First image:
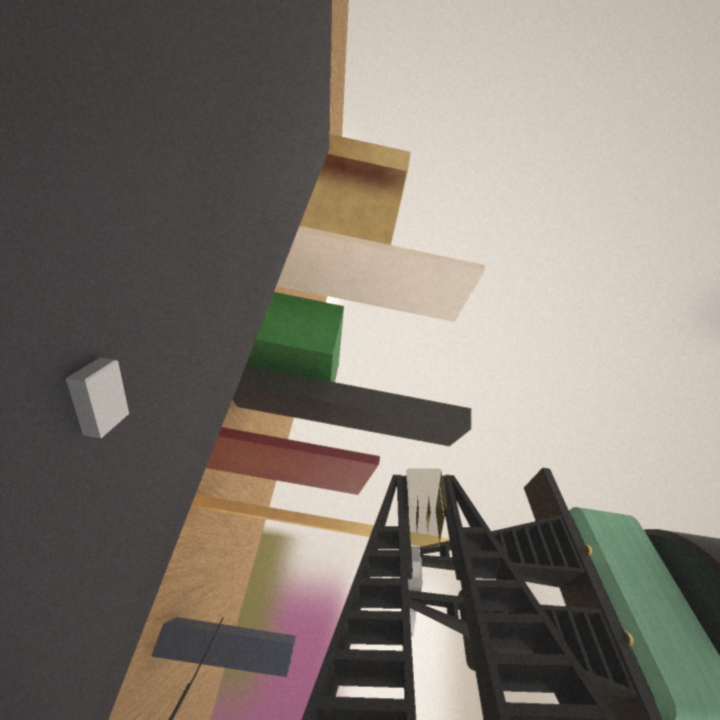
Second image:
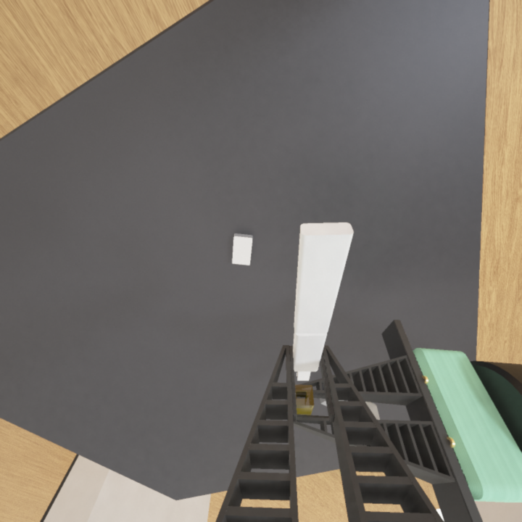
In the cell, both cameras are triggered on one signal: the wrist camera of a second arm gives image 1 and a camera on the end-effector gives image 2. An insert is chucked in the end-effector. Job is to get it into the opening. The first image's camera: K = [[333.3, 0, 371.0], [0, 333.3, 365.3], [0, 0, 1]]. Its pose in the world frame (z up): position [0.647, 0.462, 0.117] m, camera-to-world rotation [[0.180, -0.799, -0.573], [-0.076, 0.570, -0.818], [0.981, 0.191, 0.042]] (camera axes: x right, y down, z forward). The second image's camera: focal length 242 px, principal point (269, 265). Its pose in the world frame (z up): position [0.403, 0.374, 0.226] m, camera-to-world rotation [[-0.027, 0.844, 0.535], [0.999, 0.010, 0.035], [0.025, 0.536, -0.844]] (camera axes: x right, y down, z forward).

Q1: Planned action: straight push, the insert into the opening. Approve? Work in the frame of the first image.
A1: No. Shift the insert 1 mm to the right. Then push it straight in.

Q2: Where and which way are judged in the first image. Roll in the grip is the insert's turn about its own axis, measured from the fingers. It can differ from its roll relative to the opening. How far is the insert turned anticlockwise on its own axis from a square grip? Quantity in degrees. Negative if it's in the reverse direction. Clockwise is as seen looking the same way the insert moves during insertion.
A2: 1
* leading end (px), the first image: (415, 554)
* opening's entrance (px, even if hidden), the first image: (421, 527)
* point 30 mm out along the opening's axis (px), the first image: (417, 562)
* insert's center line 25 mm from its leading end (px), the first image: (413, 578)
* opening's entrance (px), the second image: (301, 394)
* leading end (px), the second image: (302, 377)
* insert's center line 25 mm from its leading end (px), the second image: (306, 355)
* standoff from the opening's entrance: 23 mm
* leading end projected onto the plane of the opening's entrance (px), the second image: (300, 393)
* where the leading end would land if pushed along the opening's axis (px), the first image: (418, 525)
